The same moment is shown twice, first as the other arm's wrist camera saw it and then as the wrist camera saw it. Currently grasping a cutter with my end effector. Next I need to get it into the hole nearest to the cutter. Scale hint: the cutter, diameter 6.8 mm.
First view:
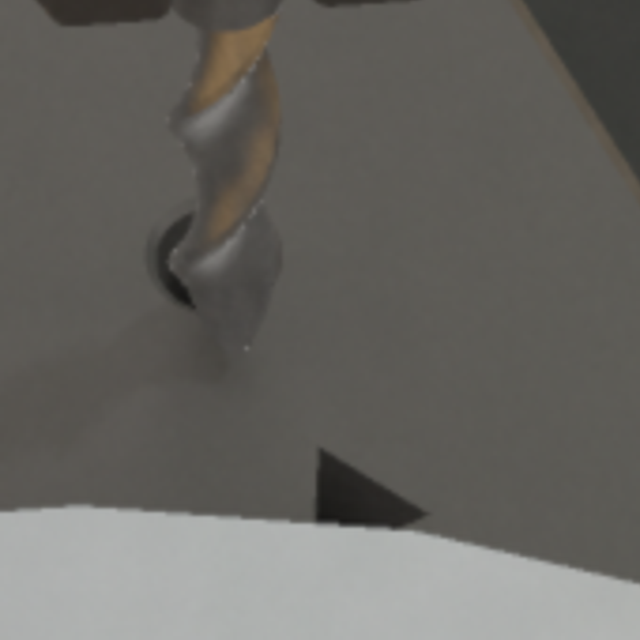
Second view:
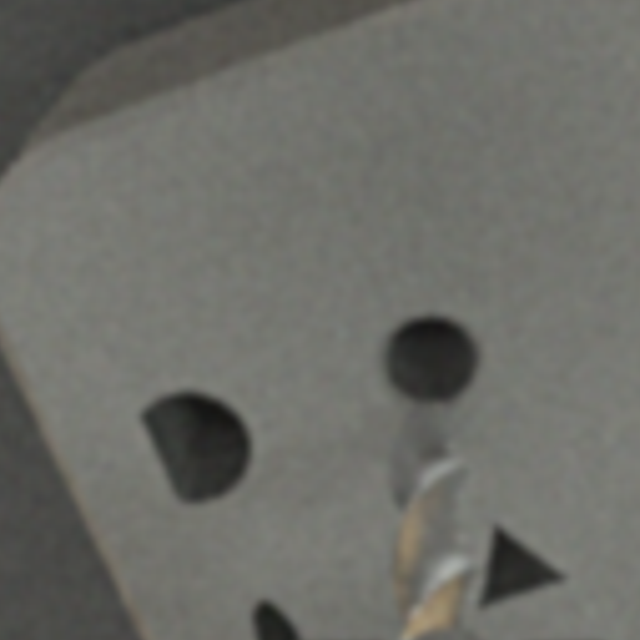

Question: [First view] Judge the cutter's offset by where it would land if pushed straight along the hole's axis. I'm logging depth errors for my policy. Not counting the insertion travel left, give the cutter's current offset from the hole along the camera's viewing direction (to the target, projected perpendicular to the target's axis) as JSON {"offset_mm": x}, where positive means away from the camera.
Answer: {"offset_mm": -6}
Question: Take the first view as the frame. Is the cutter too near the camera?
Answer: Yes
